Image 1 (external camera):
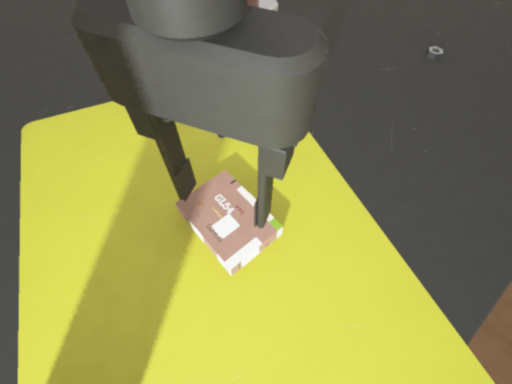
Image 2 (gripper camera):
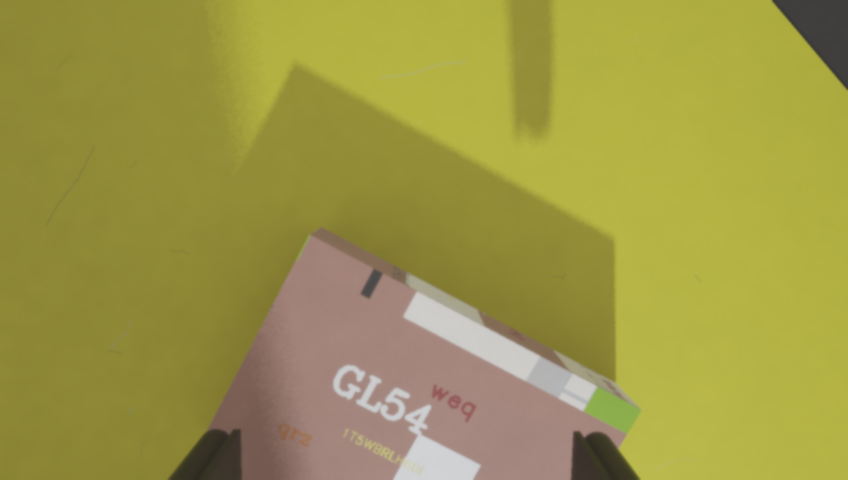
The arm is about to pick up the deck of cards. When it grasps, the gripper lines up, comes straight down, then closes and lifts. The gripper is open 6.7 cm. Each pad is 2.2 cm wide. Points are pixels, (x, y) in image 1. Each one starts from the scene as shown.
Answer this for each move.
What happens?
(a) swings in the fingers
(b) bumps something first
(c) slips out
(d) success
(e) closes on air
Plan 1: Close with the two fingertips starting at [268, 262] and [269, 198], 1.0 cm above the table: c
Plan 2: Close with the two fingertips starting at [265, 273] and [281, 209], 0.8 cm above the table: c
